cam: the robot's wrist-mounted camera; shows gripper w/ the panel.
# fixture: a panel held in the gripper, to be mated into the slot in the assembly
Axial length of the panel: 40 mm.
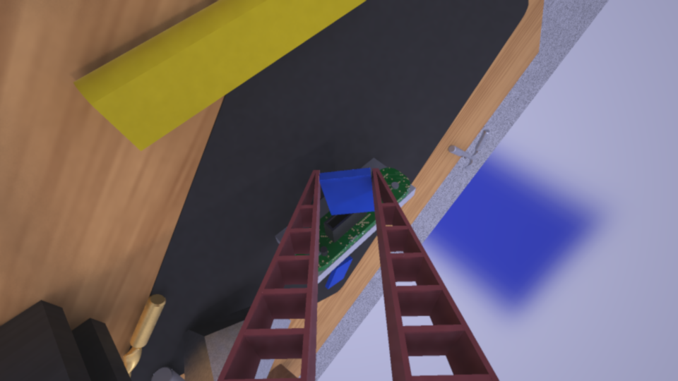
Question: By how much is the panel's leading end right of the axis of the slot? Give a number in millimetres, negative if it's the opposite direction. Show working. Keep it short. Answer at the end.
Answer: Leading end at x=352, y=209, slot at x=346, y=211
Gap along the axis ≈ 1.7 mm
Pushed straight in, it lands at x=352, y=211
Its miss has a component of 6.9 px right
Scale that way ≈ 1.53 px/mm
Offset = 6.9 / 1.53 = 4.5 mm
Final answer: 4.5

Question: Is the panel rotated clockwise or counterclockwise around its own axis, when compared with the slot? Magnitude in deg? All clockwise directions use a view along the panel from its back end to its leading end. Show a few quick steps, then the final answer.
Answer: Across its leading end, its midline runs from x=331, y=211 to x=374, y=207
Matched to the slot, that would run from x=337, y=224 to x=367, y=196
So it's rolled about 42° clockwise
Final answer: 42° clockwise
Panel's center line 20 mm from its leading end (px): x=349, y=193
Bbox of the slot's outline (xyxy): [327, 196, 364, 228]
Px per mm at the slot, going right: 1.5
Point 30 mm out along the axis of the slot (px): x=344, y=184
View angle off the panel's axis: 30°
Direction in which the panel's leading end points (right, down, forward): [0.15, 0.54, 0.83]
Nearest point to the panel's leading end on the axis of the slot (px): x=345, y=210
